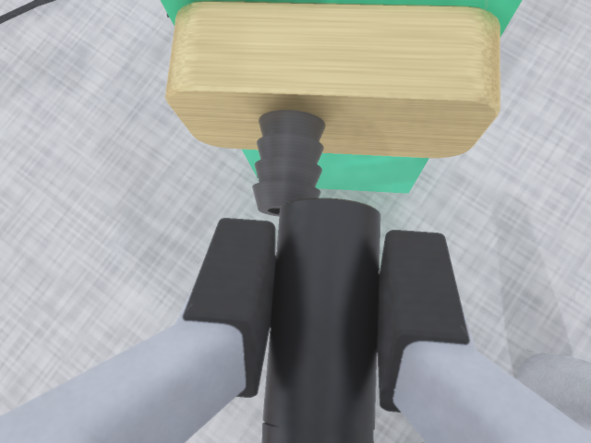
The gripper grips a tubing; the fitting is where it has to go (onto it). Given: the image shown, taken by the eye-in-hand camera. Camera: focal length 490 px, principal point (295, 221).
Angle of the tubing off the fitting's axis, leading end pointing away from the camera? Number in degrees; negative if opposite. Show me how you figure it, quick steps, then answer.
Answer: If it were straight, the tubing would be seen about 78° from end-on
It's seen about 74° from end-on
Its tail end leans 78 - 74 = 4° closer to the camera, so its leading end points farther from the camera
=> 4

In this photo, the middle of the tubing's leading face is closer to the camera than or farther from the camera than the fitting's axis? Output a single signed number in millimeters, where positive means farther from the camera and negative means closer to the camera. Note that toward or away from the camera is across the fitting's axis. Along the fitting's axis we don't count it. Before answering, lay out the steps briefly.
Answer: Leading end at (329, 212), fitting at (284, 211)
Gap along the axis ≈ 1.8 mm
Pushed straight on, it lands at (330, 203)
Its miss has a component of 11.9 px closer to the camera
Scale that way ≈ 1.09 px/mm
Offset = 11.9 / 1.09 = 10.9 mm
=> -10.9

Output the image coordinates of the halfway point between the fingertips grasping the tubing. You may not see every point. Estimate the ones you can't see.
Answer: (327, 264)

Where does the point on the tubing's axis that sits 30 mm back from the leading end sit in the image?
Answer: (320, 379)

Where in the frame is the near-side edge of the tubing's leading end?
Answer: (333, 197)

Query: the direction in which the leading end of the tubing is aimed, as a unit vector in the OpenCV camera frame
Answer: [0.07, -0.97, 0.25]

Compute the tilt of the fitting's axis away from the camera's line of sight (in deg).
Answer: 78°

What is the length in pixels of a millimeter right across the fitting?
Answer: 4.7

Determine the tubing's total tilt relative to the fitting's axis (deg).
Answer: 4°
